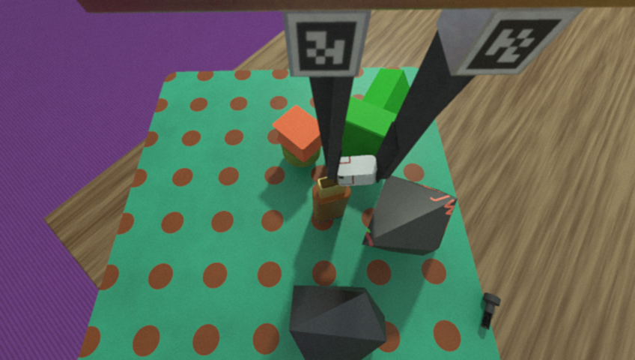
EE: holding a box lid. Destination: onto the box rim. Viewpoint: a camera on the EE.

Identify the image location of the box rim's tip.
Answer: [333, 181]

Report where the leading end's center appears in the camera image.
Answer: [356, 176]

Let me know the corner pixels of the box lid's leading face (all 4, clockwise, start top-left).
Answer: [337, 169], [373, 166], [375, 184], [338, 186]

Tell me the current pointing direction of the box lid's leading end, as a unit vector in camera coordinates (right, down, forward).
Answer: [0.17, 0.37, 0.91]

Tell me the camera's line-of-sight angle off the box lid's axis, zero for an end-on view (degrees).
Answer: 23 deg

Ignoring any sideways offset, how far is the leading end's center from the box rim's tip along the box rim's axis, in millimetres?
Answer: 1.8 mm

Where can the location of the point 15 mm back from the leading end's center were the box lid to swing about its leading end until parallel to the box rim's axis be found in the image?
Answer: [360, 164]

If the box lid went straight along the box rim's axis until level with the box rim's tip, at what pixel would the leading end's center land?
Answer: [355, 178]

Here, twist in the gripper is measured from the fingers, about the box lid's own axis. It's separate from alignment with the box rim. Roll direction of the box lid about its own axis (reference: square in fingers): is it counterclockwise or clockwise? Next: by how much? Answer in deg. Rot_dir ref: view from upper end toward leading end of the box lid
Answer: 0 deg

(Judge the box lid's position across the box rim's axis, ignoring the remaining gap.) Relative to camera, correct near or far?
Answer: Near

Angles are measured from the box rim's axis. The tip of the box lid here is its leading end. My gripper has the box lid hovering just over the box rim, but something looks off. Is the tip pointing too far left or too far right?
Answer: Too far right.

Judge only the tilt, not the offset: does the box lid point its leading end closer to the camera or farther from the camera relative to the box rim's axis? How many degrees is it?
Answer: Farther, 4 deg

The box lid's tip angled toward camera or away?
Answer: away

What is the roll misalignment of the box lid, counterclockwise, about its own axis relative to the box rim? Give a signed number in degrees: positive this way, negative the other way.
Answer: -15

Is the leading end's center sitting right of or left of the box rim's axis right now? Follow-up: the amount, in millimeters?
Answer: Right, 12.3 mm
